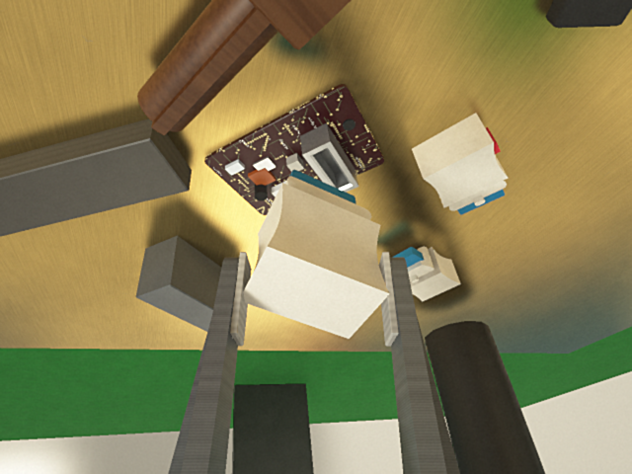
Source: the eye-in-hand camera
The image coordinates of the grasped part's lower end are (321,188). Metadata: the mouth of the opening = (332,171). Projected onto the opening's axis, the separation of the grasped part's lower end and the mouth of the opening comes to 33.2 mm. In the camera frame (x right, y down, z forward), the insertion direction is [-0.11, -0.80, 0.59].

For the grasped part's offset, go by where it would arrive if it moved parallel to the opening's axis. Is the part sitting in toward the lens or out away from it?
in
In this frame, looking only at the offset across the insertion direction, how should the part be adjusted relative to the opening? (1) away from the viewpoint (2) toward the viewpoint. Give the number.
1
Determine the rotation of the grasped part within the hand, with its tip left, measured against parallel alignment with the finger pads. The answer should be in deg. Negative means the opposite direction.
-3
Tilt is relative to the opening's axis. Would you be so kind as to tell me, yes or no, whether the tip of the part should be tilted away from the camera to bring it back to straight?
No
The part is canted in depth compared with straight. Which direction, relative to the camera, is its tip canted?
Away from the camera
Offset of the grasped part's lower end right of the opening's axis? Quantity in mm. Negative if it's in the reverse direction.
-6.0
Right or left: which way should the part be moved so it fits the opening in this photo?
right
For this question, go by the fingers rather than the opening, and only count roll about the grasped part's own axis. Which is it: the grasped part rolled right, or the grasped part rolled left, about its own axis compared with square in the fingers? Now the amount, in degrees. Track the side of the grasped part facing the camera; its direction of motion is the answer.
right, 25 deg
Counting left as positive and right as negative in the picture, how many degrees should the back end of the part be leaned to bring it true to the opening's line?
-7°
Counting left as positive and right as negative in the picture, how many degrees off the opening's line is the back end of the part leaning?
7°
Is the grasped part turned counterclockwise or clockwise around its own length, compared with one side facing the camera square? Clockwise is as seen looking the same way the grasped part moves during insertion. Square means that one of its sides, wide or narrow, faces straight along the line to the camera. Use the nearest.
clockwise
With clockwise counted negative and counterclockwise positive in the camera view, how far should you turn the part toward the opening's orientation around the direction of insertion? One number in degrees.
-36°
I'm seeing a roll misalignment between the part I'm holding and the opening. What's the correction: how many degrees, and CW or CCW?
36° CW
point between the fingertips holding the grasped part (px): (314,259)
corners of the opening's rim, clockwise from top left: (312,156), (326,150), (350,185), (337,190)
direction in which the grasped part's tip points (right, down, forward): [0.06, -0.63, 0.78]
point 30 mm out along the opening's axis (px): (341,218)
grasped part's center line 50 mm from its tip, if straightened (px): (339,305)
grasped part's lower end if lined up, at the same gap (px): (342,224)
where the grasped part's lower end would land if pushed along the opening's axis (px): (312,133)
